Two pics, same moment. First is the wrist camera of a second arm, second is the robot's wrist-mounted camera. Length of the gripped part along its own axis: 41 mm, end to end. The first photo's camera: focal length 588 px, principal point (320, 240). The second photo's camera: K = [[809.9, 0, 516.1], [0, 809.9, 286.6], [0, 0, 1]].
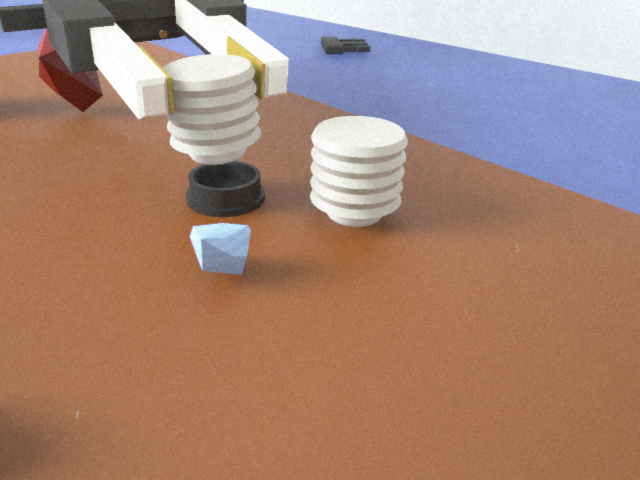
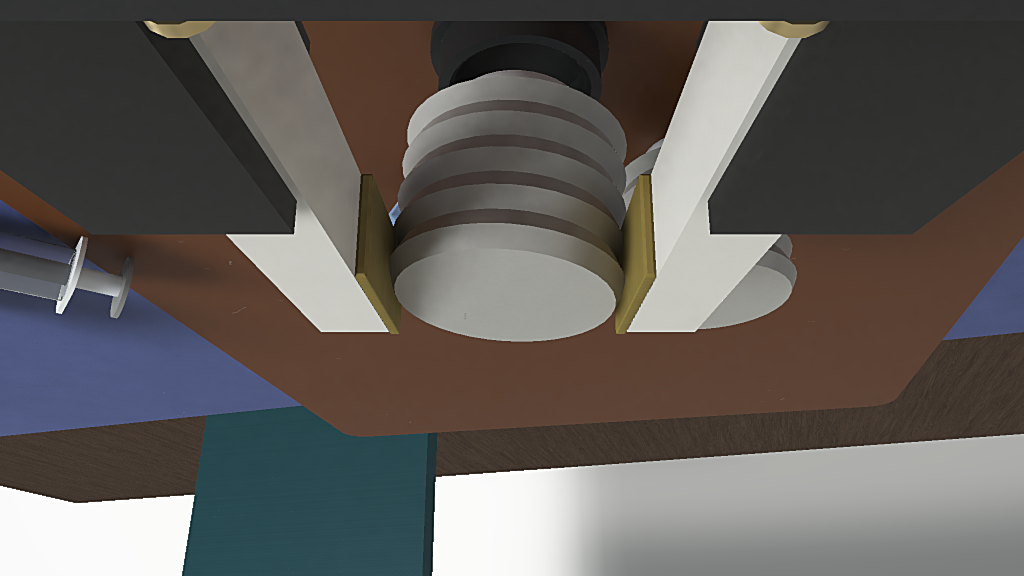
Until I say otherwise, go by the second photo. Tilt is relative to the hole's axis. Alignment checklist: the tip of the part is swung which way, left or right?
right

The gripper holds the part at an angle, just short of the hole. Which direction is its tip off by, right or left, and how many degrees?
Right, 4 degrees

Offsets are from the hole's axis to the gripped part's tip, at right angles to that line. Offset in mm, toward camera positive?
5 mm
